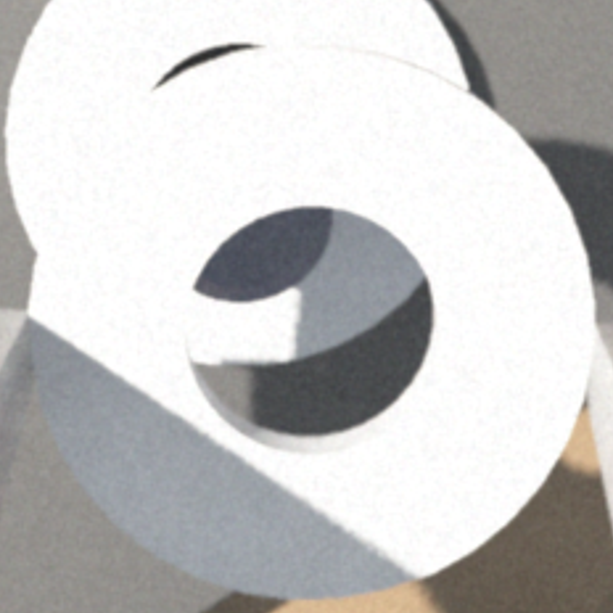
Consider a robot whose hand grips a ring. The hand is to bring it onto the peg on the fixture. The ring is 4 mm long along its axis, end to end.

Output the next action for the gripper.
Tilt the ring's back end 6° away from the camera, pivoting on its leading end. Shift the ring 4.2 mm left and 3.5 mm towards the camera. Then slide it straight on.
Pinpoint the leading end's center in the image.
[309, 316]
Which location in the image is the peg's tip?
[239, 222]
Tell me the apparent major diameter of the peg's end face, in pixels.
137
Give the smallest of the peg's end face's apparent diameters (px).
131
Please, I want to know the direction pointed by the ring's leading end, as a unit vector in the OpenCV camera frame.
[-0.02, -0.21, 0.98]
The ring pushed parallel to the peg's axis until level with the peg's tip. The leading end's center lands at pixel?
[306, 272]
